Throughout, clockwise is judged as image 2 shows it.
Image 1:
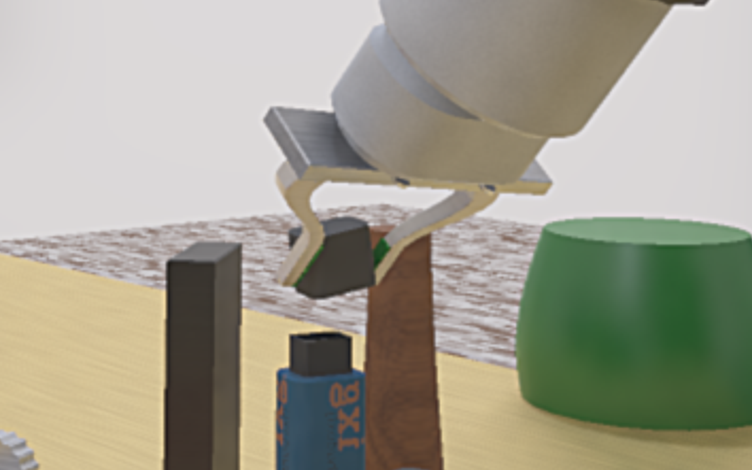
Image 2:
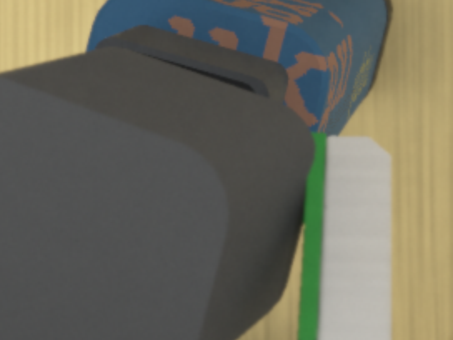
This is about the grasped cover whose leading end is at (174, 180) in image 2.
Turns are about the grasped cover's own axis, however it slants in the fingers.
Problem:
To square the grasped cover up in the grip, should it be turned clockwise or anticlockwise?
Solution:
Anticlockwise

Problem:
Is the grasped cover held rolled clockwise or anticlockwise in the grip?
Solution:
Clockwise
